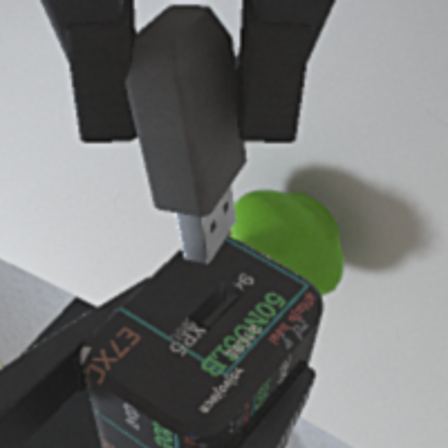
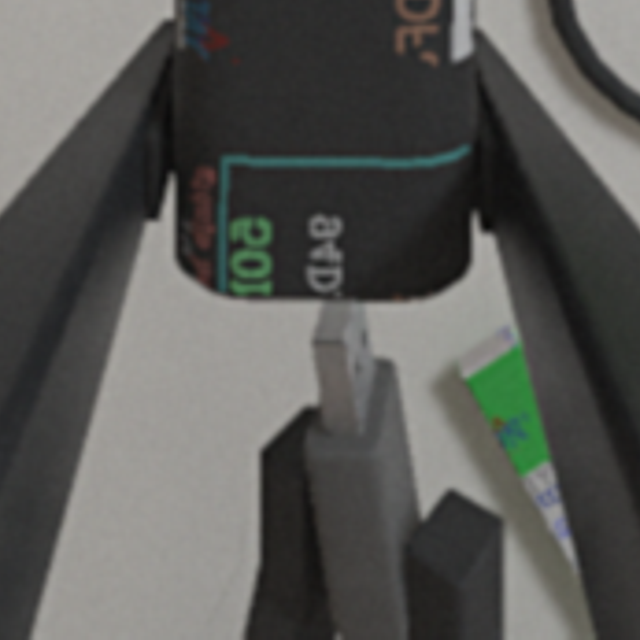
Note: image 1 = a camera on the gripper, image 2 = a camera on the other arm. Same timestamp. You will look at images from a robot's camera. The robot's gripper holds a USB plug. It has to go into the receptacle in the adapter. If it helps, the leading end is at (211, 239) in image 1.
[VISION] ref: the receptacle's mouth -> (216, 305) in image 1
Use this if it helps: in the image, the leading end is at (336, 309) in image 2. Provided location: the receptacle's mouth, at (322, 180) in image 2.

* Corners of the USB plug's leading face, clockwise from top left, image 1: (213, 216), (236, 221), (208, 265), (184, 260)
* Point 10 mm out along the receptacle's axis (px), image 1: (218, 270)
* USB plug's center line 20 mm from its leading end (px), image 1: (195, 143)
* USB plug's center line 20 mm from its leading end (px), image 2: (362, 461)
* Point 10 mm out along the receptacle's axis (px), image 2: (321, 258)
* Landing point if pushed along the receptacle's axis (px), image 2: (337, 180)
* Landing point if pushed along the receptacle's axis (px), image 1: (208, 299)
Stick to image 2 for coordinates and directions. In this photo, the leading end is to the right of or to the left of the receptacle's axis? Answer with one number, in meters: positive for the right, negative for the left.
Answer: 0.0020
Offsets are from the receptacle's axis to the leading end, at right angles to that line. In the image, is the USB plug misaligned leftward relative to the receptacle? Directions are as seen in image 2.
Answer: No
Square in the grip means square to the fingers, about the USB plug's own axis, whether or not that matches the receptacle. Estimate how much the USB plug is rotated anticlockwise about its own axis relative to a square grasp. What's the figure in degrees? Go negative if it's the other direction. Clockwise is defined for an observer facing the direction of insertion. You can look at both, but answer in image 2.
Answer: -25
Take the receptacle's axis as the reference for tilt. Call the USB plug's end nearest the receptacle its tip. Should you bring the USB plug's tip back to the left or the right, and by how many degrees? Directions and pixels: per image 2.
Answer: The right, 10°
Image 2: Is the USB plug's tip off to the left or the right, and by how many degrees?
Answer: The left, 10°
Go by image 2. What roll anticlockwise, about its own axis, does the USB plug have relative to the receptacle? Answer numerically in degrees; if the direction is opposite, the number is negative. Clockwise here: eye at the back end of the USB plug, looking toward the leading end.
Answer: 13
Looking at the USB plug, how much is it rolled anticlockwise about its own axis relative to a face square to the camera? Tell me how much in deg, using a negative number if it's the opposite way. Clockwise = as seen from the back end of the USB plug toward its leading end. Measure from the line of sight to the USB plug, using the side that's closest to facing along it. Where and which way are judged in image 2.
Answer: 17
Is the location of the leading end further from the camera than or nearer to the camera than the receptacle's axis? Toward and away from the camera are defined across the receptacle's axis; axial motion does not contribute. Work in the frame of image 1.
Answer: Further
